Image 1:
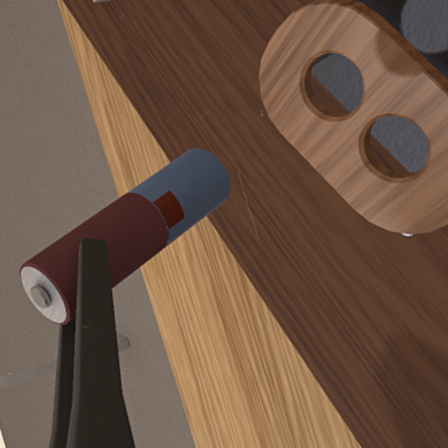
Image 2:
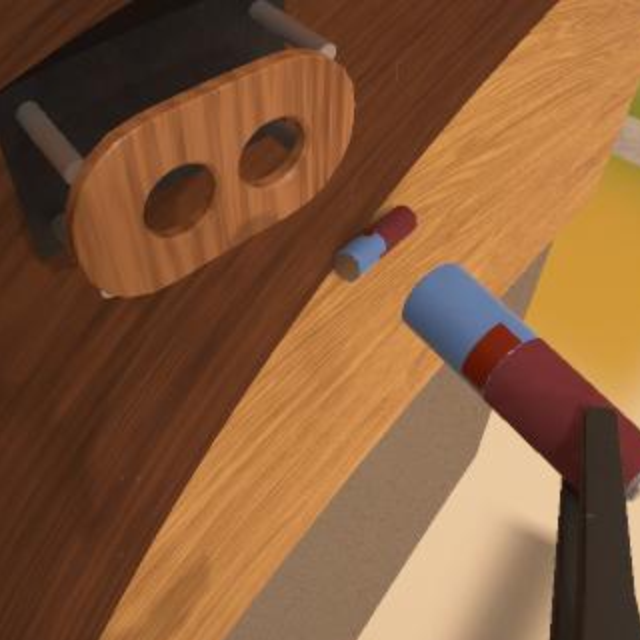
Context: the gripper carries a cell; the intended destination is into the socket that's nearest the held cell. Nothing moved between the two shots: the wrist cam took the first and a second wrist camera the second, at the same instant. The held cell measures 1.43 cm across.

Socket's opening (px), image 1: [331, 87]
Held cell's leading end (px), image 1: [205, 176]
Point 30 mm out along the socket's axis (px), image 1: [260, 132]
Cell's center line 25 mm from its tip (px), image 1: [131, 231]
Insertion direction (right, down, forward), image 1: [0.74, -0.51, 0.44]
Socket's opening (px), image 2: [274, 155]
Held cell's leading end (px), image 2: [431, 293]
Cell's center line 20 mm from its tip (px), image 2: [508, 365]
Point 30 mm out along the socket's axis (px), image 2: [362, 229]
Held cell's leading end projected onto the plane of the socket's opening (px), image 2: [269, 154]
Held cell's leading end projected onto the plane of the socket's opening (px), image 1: [333, 93]
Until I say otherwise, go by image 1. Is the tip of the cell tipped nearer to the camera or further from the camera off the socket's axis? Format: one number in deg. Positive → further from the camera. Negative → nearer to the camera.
1
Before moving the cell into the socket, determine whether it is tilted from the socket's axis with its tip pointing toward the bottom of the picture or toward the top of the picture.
Up
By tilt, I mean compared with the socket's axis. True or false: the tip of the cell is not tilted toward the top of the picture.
False
